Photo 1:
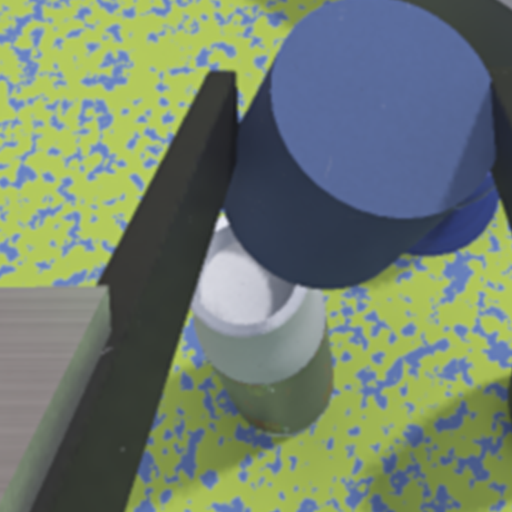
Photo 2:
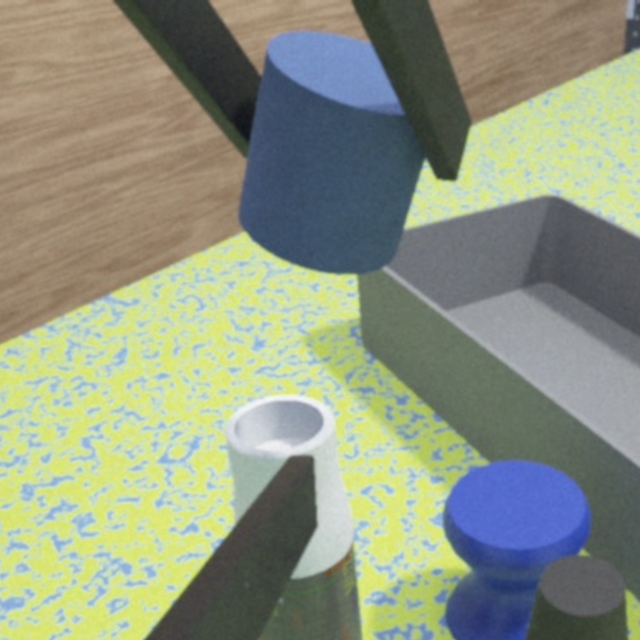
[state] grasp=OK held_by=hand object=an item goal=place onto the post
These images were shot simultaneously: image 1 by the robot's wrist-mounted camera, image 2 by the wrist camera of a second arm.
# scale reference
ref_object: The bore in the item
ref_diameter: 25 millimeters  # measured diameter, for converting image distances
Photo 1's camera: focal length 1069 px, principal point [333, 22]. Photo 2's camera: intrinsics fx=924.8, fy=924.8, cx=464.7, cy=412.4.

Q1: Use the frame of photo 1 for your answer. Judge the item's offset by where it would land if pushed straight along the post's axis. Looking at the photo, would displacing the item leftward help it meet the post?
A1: Yes
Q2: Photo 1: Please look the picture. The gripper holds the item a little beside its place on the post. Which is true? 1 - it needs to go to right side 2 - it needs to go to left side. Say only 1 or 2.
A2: 2
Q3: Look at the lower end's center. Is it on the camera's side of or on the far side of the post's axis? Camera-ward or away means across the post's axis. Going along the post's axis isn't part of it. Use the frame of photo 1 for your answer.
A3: camera's side
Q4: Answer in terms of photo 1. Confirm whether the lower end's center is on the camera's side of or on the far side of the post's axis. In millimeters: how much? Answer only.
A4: 6 mm to the camera's side
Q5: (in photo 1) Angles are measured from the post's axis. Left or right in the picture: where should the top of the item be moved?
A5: Left
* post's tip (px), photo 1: [245, 271]
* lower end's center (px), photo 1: [319, 189]
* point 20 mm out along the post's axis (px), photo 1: [233, 235]
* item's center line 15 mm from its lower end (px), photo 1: [351, 149]
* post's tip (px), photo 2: [279, 423]
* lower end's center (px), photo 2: [319, 229]
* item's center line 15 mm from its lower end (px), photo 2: [337, 154]
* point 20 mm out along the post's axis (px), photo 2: [268, 342]
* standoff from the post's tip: 47 mm
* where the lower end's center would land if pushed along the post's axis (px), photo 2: [339, 442]
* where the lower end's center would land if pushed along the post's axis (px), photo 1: [329, 284]
